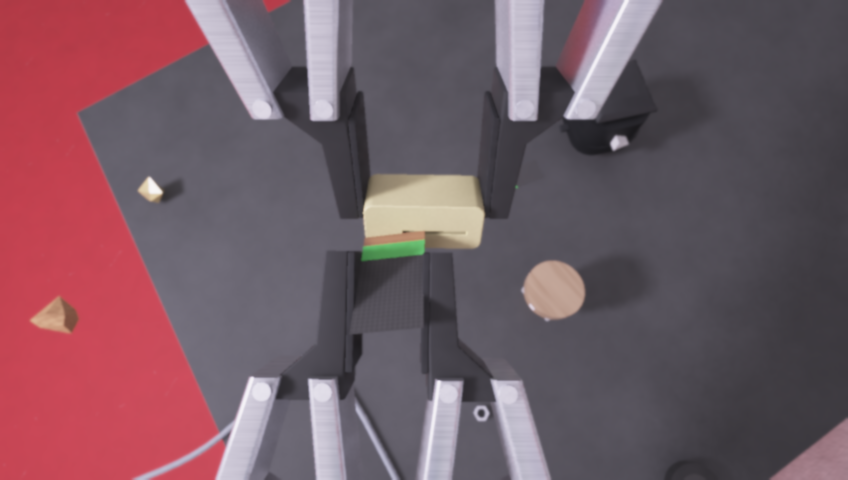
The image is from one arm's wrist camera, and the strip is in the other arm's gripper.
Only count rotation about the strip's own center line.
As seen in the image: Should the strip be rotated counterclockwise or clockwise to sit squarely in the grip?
clockwise
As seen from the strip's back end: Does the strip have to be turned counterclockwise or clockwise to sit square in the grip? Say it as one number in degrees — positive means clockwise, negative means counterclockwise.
11
